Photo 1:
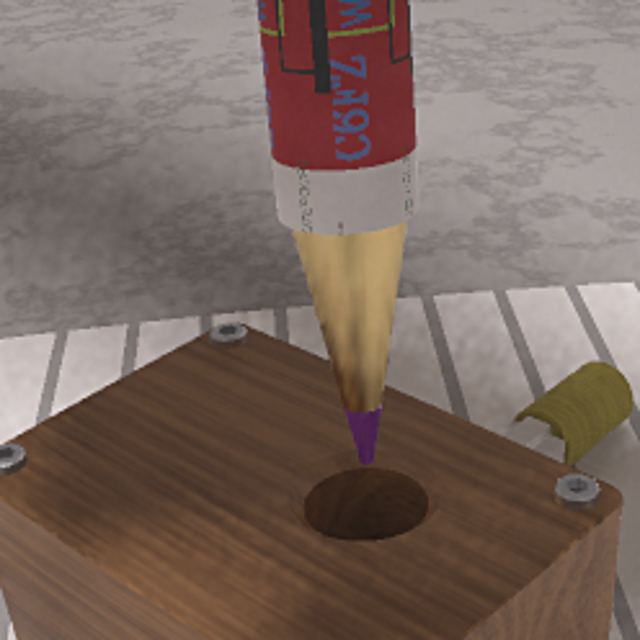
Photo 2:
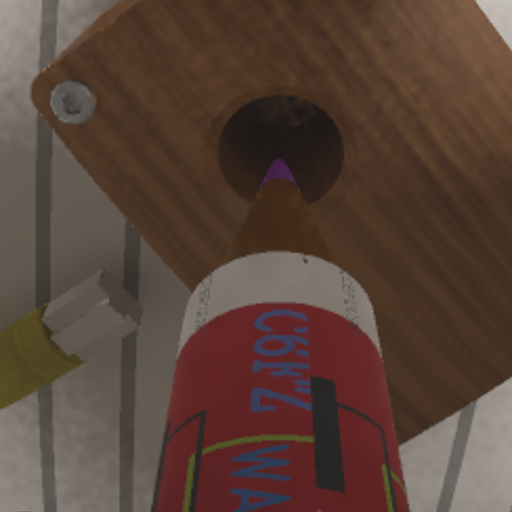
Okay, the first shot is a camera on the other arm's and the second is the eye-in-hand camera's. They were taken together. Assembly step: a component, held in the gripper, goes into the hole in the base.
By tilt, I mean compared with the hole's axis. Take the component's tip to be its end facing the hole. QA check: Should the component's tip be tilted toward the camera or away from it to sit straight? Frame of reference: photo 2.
The tip should be tilted 4° away from the camera.
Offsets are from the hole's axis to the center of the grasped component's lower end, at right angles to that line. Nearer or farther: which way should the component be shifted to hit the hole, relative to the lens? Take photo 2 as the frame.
Farther
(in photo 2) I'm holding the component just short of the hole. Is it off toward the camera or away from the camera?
It's off toward the camera.
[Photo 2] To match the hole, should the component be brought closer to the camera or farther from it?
Farther
